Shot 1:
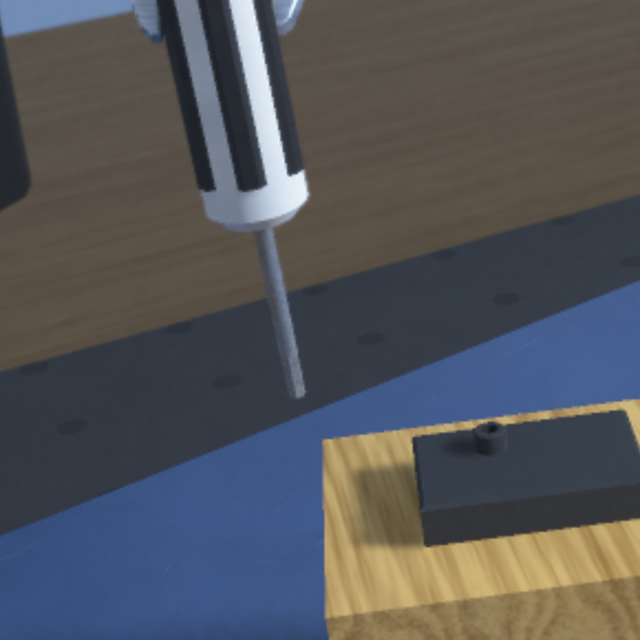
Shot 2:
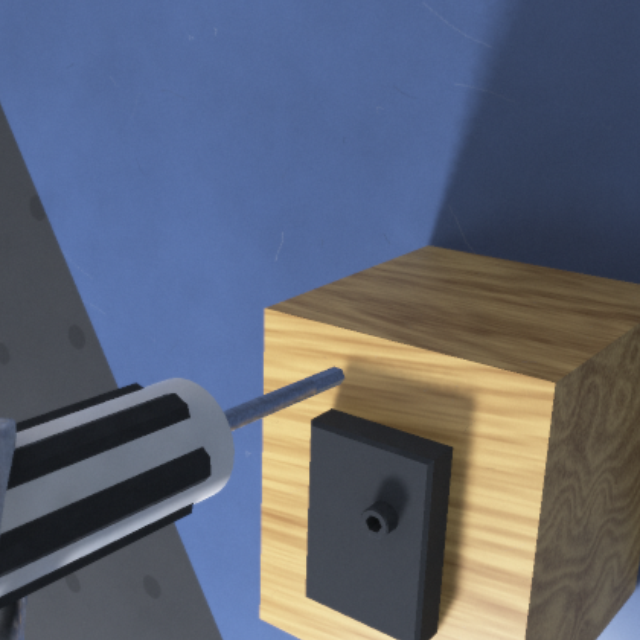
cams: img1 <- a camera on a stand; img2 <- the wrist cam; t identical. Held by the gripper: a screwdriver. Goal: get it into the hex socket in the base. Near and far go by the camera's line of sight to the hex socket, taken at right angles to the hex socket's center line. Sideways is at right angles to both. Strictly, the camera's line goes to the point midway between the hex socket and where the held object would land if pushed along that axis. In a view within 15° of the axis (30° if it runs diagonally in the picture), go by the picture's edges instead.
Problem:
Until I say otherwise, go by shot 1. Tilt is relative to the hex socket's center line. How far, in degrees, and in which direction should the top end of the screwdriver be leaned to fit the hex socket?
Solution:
3° to the right
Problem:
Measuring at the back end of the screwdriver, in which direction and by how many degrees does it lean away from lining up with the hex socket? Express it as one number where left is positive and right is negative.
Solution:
+3°
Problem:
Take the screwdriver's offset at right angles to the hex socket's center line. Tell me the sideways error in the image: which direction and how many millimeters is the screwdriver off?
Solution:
Left, 40.1 mm
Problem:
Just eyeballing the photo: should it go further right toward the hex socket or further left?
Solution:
It should go further right.
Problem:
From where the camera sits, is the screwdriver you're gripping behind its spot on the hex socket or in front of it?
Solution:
In front
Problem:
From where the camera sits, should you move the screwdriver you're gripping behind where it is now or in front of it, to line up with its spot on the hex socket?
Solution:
Behind
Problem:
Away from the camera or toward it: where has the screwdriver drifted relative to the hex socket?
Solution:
Toward it
